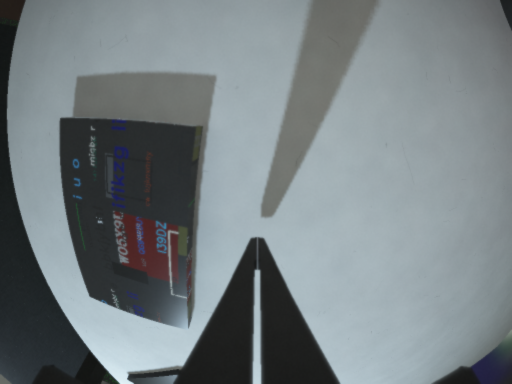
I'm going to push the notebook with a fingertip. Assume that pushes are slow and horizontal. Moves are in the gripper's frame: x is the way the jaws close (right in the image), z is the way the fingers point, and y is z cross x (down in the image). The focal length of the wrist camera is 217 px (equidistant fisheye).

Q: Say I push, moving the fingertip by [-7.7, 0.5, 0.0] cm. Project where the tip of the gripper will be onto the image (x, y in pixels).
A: [138, 243]

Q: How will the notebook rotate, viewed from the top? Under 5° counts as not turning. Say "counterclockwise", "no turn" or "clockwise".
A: no turn
